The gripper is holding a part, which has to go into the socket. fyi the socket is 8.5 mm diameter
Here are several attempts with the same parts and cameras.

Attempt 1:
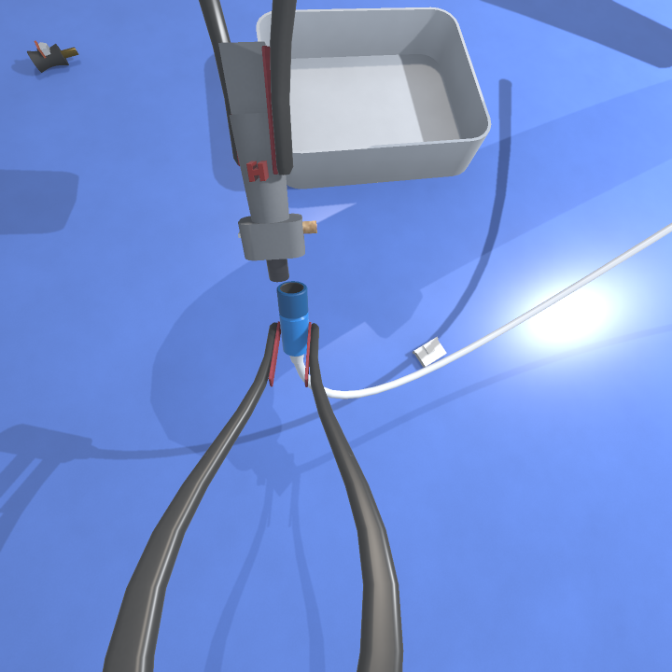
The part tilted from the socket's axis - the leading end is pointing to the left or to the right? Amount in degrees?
right, 2.8°
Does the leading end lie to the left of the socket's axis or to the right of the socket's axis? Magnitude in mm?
left, 4.4 mm
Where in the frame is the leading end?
[279, 278]
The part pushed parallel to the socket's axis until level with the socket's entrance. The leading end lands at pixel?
[280, 289]
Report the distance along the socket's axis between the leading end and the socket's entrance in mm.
4.9 mm

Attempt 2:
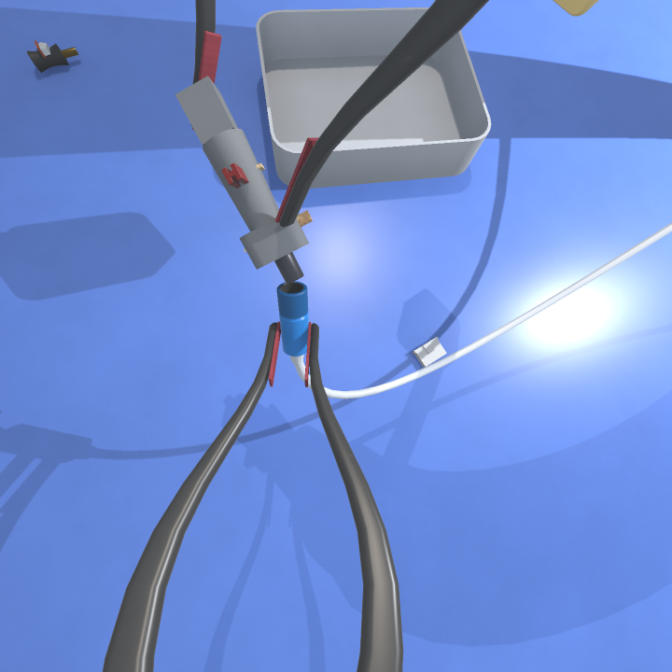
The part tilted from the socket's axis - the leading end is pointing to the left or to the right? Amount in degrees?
right, 23.9°
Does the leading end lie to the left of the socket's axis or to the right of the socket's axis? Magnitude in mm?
right, 1.5 mm
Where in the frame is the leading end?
[295, 279]
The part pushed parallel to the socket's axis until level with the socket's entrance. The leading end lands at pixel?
[296, 289]
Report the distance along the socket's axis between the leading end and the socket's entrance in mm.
4.2 mm

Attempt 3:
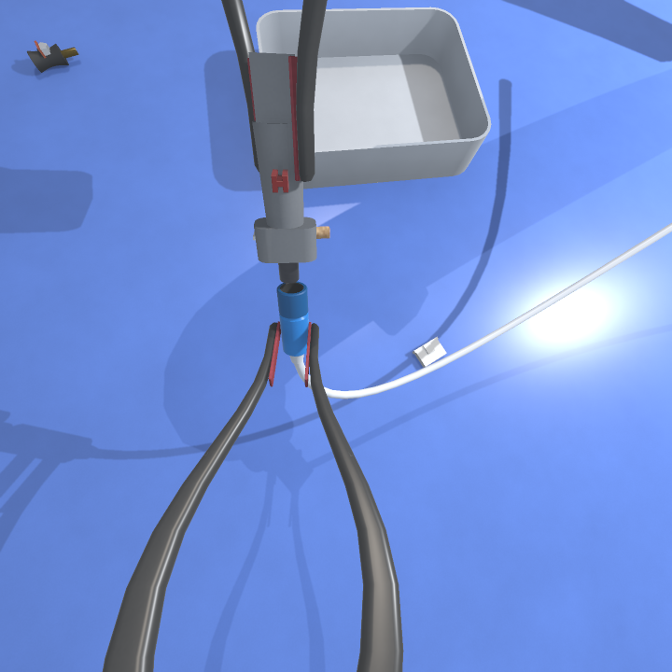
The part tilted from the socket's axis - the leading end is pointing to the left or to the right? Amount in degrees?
left, 0.1°
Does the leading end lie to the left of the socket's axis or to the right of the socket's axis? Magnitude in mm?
left, 0.7 mm
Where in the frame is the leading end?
[289, 279]
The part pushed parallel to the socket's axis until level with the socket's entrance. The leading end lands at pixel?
[290, 285]
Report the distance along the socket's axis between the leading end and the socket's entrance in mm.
3.0 mm

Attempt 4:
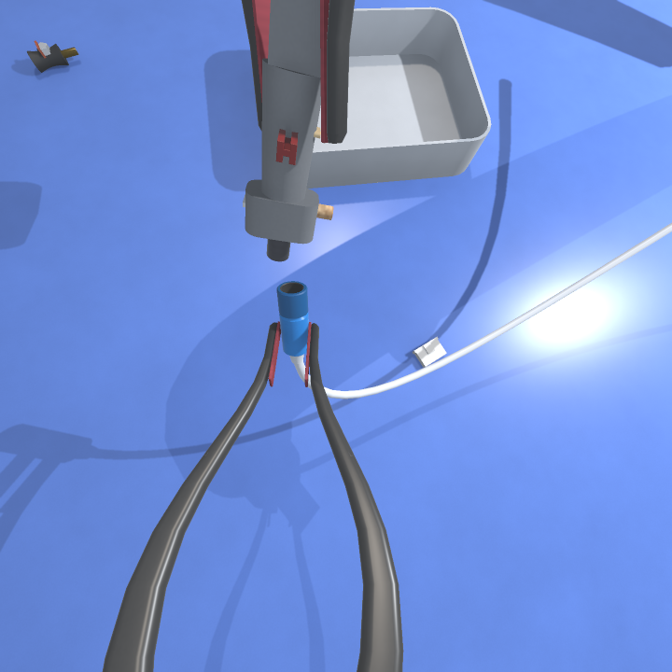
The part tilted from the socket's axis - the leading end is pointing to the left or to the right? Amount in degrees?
left, 9.2°
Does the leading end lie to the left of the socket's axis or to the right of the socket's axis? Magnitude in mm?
left, 4.1 mm
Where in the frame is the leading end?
[277, 255]
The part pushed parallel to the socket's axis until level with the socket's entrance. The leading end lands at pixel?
[281, 297]
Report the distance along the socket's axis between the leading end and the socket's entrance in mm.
16.1 mm

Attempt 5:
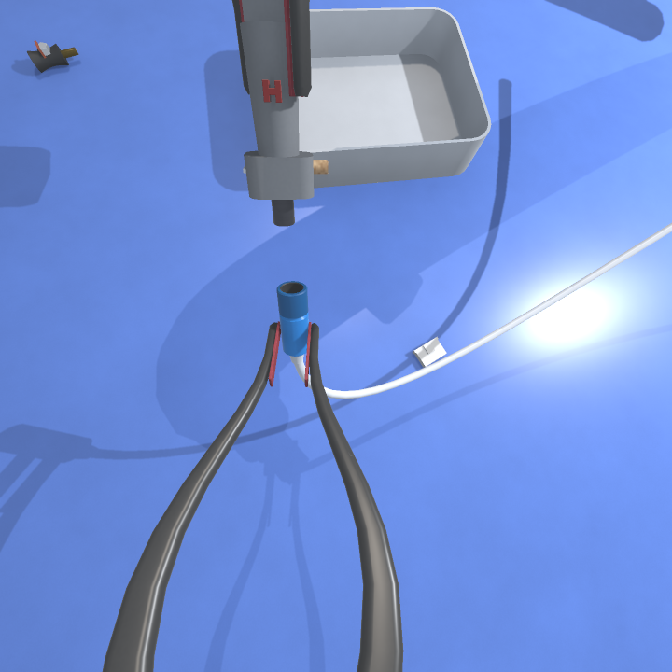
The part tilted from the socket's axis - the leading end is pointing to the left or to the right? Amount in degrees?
0.0°
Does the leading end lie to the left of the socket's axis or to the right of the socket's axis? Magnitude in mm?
left, 1.0 mm
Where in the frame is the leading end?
[284, 223]
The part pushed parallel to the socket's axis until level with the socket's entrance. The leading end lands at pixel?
[288, 283]
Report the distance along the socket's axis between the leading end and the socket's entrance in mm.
23.7 mm

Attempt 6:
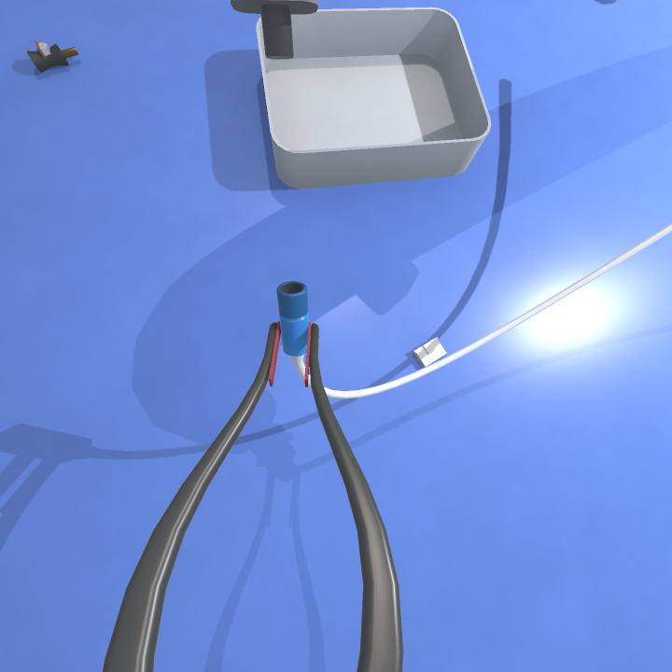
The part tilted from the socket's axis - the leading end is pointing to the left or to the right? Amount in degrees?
right, 1.6°
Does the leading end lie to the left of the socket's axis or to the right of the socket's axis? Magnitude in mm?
right, 1.1 mm
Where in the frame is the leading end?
[279, 57]
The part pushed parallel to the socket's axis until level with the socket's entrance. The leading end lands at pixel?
[294, 285]
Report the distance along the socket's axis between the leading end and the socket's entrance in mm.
68.0 mm
